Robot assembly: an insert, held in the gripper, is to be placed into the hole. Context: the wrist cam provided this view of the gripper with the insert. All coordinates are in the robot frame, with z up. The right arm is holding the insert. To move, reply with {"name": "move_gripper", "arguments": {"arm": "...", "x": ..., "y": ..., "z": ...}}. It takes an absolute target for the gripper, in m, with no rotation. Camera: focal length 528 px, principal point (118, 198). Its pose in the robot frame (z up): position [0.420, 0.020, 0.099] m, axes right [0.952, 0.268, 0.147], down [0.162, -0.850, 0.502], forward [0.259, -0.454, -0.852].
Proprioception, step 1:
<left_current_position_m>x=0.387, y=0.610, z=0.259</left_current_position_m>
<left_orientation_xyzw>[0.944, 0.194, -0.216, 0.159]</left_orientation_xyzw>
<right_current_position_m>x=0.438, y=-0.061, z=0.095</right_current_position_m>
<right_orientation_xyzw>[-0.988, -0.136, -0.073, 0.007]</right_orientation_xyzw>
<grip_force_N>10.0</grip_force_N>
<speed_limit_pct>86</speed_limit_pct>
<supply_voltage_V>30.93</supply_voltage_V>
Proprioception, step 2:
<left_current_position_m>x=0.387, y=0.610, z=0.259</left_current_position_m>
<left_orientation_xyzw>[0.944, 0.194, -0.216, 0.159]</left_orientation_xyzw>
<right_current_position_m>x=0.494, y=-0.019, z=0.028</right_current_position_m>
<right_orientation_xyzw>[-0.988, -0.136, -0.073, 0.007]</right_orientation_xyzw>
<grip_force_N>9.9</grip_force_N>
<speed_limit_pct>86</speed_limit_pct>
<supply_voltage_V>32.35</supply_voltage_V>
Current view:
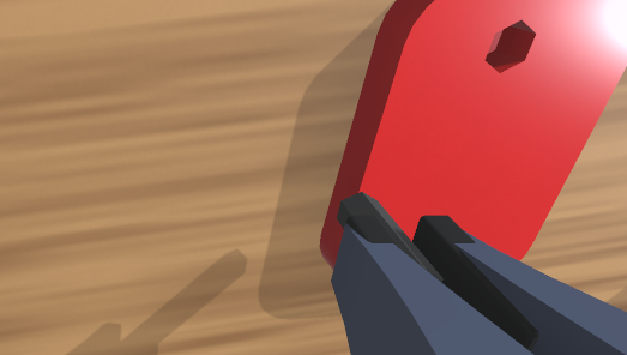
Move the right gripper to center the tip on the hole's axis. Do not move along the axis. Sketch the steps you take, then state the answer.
Now at x=0.494, y=-0.019, z=0.028
Move by x=0.016, y=0.037, z=0.000
x: 0.494 + 0.016 = 0.510
y: -0.019 + 0.037 = 0.018
z: 0.028 + 0.000 = 0.028
So: {"name": "move_gripper", "arguments": {"arm": "right", "x": 0.510, "y": 0.018, "z": 0.028}}
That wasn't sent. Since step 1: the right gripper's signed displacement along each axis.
x=0.056, y=0.042, z=-0.067
